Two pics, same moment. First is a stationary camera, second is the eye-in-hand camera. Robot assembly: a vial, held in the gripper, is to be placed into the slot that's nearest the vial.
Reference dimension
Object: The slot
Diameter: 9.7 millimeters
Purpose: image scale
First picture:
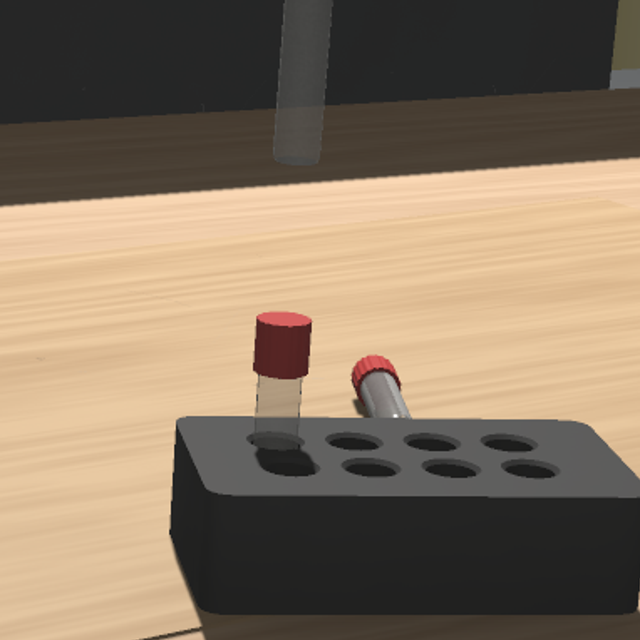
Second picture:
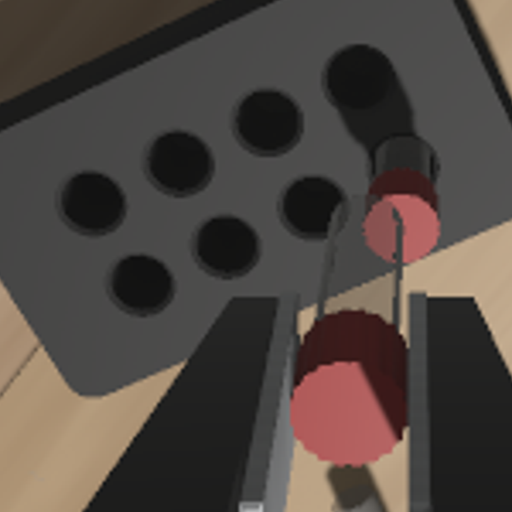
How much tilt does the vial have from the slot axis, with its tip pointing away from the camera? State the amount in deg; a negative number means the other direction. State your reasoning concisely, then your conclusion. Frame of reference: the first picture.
Tip at (295,160)
20 mm back along its center line: (304,52)
If it were straight, that would be at (303,52)
The difference has a component of 0.1 px nearer to the camera
At about 0.9 px/mm, that's 0.1 / 0.9 = 0.1 mm
Its back end leans asin(0.1 / 20) = 0° that way
=> 0
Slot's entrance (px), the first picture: (290,466)
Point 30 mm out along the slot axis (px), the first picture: (301,314)
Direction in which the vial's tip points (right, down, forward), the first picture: [-0.06, 0.95, 0.30]
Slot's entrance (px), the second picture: (358,80)
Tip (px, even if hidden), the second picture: (366,225)
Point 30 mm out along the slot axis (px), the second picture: (350,146)
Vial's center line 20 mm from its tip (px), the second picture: (359,299)
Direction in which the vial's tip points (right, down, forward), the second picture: [0.01, -0.40, 0.92]
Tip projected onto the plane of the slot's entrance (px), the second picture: (378,76)
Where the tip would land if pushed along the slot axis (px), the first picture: (274,465)
